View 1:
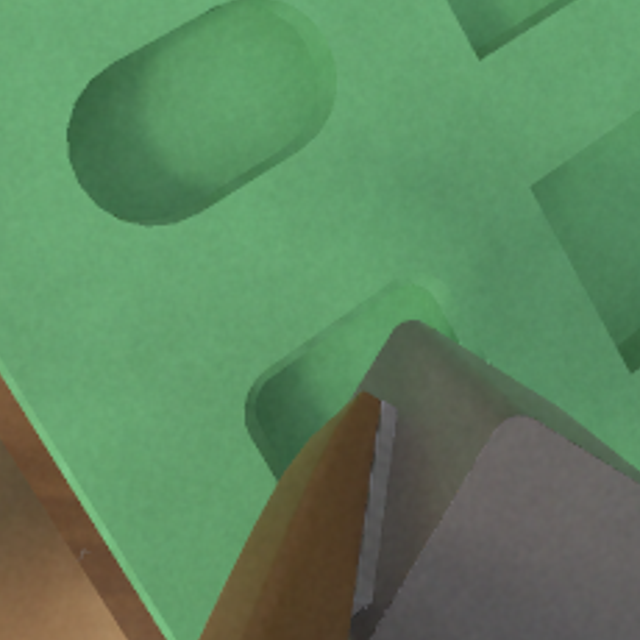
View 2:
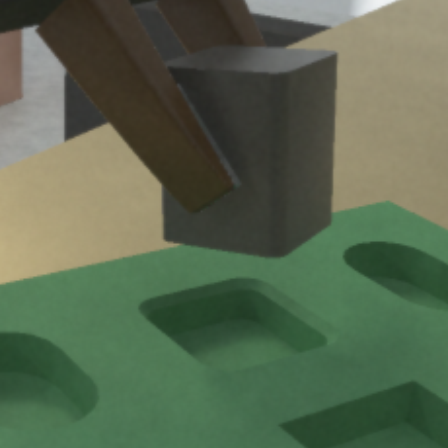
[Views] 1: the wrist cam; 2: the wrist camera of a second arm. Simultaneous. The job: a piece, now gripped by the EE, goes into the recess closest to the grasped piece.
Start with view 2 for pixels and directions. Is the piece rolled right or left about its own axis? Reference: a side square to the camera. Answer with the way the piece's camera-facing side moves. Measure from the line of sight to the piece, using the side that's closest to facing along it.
left
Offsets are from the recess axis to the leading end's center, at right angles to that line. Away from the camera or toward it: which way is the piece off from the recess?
away
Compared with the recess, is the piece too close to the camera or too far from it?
Too far
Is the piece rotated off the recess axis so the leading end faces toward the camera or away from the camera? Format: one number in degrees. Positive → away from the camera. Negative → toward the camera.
-5
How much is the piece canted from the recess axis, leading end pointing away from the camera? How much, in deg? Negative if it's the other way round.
-5
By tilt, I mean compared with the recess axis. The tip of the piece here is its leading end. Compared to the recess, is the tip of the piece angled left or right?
Right.
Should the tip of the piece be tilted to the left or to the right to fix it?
The tip should be tilted to the left.
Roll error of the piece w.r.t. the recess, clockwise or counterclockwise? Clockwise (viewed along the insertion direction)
counterclockwise
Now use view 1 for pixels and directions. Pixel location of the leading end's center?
(434, 463)
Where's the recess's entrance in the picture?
(391, 425)
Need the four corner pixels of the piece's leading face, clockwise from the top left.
(404, 310), (577, 418), (463, 613), (280, 510)
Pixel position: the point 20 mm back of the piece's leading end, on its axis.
(489, 533)
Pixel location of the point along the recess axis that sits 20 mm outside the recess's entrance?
(448, 465)
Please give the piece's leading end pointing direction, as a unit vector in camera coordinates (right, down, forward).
[-0.26, -0.01, 0.97]
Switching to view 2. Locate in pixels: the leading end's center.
(248, 230)
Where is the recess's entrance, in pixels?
(237, 320)
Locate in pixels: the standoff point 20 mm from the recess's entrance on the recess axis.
(245, 237)
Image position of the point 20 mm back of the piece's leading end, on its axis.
(248, 137)
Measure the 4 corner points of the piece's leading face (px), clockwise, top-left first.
(157, 240), (220, 205), (336, 221), (280, 260)
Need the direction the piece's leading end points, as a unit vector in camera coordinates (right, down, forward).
[0.04, 0.92, 0.39]
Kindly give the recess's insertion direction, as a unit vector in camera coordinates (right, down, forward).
[-0.04, 0.87, 0.48]
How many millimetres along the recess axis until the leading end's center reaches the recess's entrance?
20.5 mm
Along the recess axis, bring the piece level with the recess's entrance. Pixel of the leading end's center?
(239, 316)
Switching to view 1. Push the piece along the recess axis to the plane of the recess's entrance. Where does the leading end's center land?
(377, 422)
